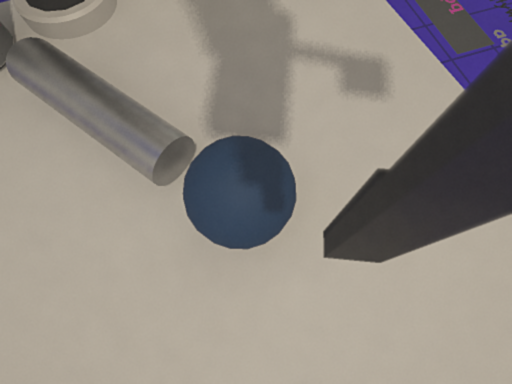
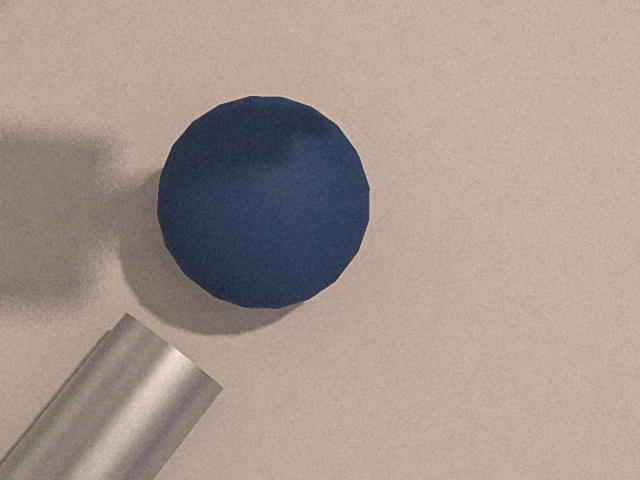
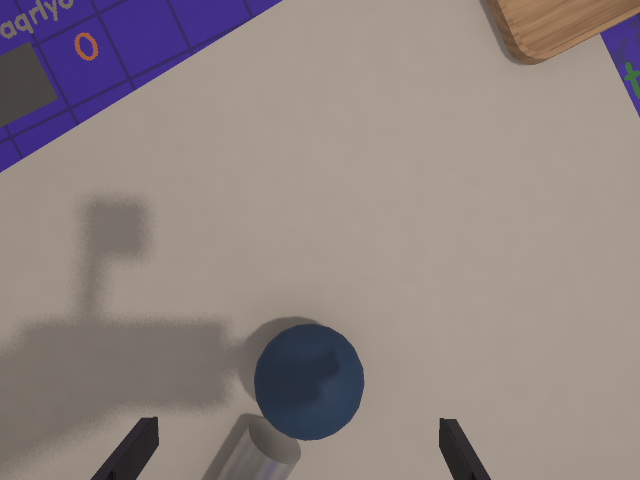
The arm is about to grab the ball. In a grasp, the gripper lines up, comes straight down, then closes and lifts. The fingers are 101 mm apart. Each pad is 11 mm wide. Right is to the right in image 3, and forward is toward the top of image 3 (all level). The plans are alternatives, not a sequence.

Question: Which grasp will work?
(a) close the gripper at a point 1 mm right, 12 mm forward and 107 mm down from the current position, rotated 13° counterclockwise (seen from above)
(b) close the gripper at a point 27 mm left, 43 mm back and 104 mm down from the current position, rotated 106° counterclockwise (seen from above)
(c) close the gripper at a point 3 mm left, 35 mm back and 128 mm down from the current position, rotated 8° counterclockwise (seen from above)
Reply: (c)
